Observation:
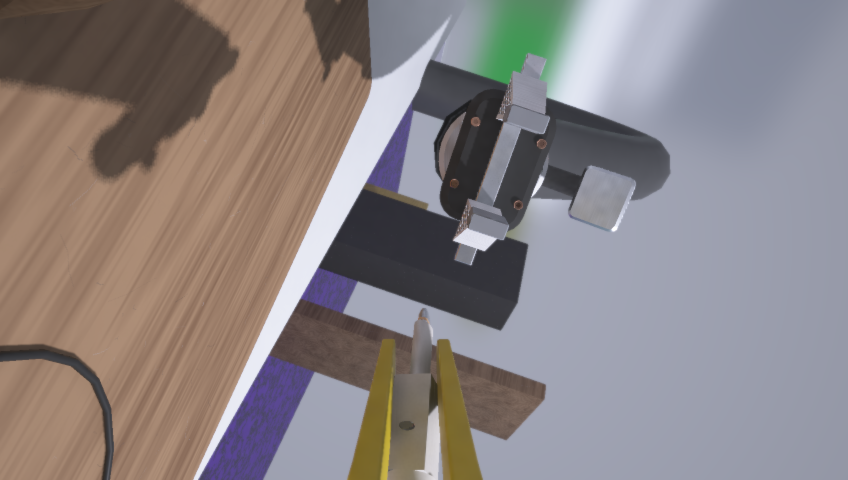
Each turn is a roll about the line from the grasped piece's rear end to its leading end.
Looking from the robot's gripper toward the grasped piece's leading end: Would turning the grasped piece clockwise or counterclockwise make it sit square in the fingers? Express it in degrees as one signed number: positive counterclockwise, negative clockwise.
-14

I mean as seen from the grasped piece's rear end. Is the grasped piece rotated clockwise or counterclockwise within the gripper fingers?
counterclockwise
